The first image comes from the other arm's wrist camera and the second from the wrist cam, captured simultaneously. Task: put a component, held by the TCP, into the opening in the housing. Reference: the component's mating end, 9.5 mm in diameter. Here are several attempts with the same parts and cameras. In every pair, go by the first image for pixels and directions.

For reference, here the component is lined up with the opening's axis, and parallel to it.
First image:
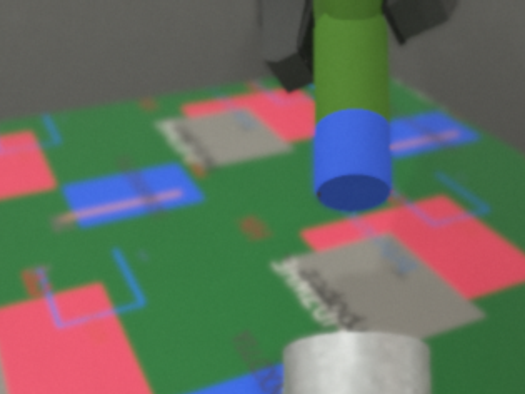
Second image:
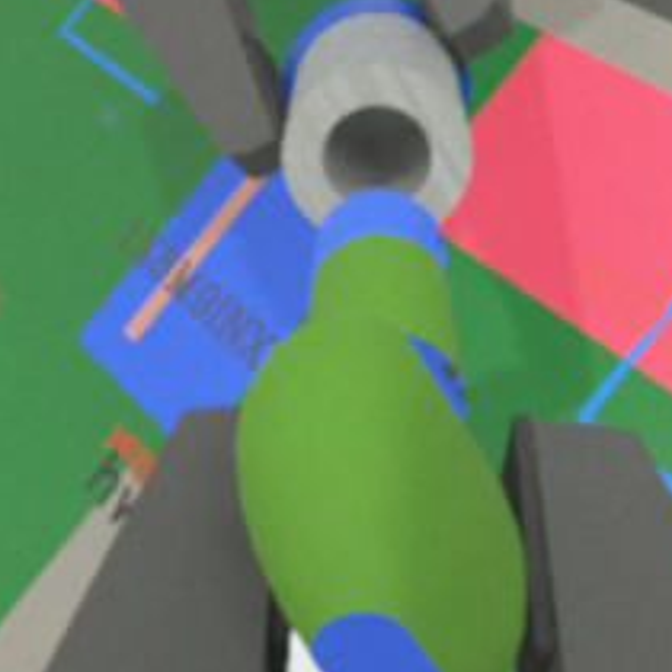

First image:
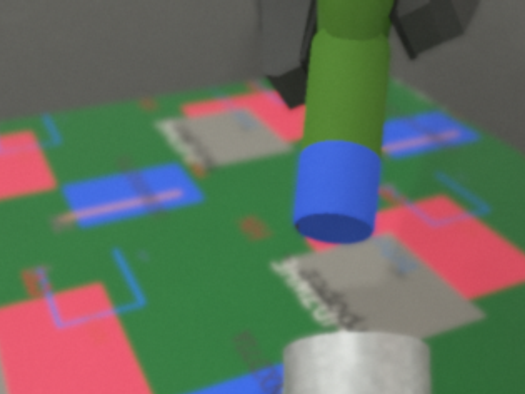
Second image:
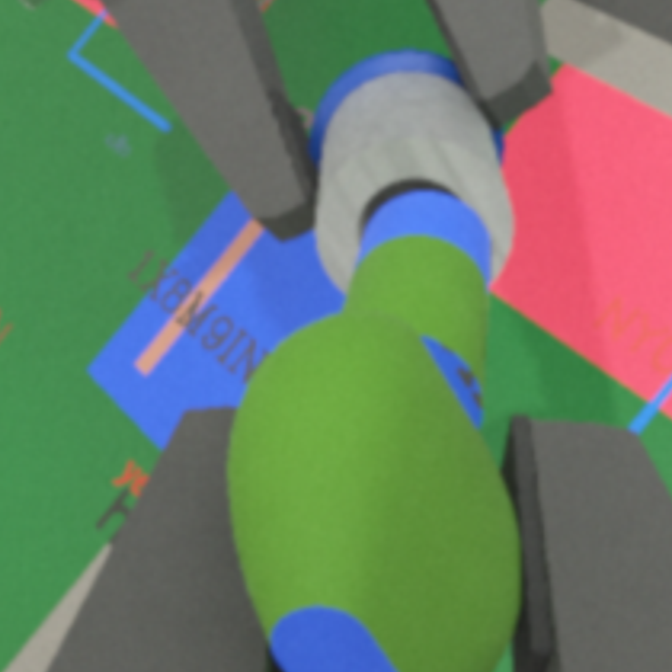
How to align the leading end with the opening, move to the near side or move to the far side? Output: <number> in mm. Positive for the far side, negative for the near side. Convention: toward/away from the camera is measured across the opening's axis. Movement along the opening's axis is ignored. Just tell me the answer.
+3.6

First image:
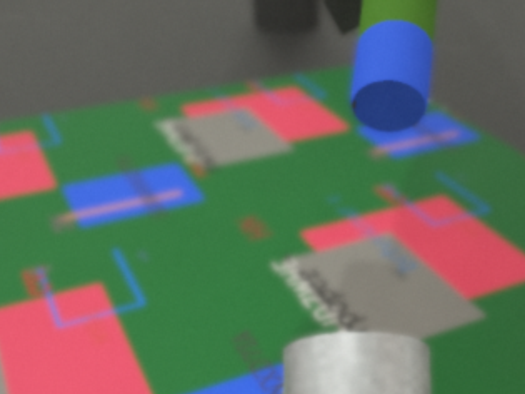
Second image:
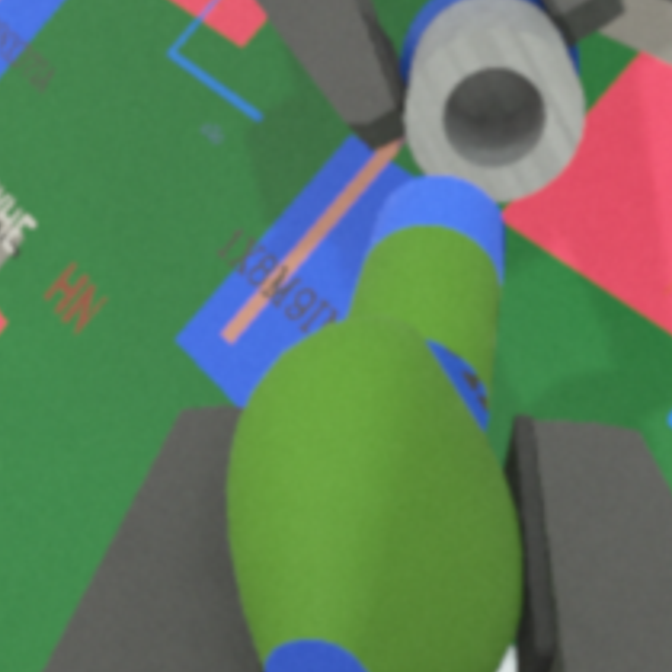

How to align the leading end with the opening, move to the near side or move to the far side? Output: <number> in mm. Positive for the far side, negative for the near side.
+1.4
